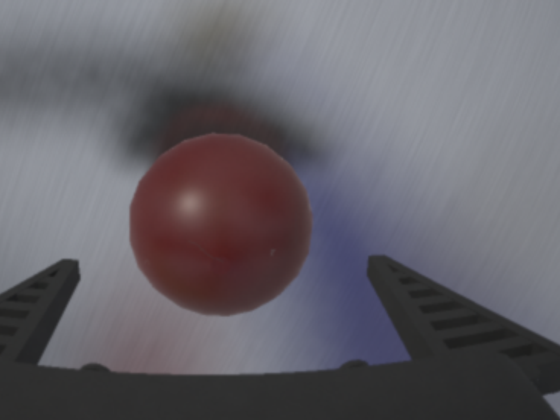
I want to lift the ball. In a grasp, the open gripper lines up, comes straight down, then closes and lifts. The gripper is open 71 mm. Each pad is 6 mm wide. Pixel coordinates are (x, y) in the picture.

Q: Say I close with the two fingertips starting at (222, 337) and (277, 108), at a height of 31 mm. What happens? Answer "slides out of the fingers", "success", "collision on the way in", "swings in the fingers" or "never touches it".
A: success
